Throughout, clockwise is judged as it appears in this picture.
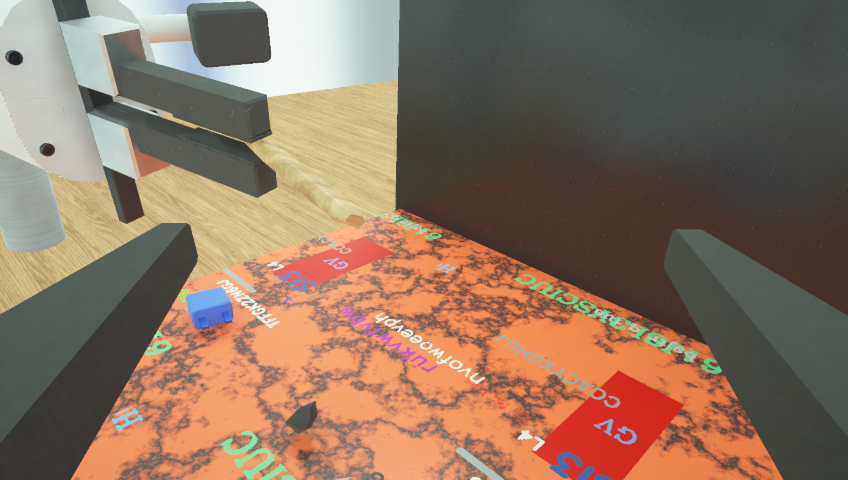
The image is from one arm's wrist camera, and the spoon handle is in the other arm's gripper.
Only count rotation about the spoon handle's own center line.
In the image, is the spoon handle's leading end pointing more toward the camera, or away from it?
toward

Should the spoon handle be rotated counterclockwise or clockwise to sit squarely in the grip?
counterclockwise
